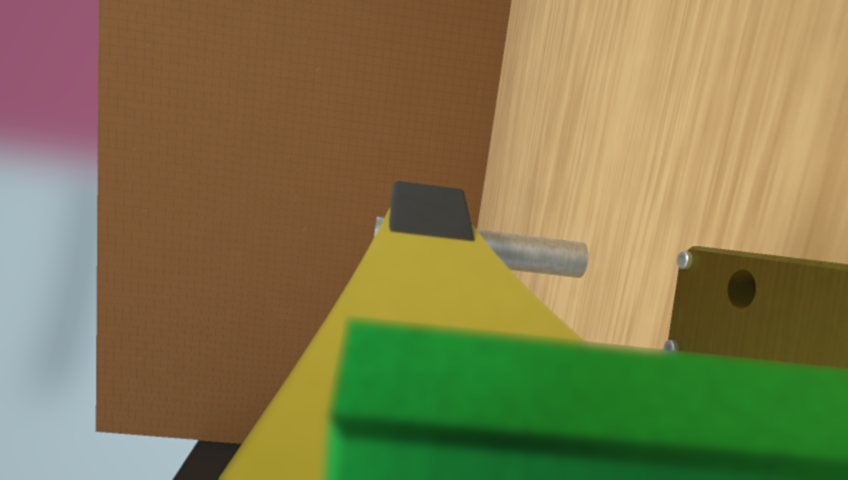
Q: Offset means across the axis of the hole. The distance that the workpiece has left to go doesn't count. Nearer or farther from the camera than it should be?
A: nearer
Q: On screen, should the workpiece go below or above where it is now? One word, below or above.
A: below
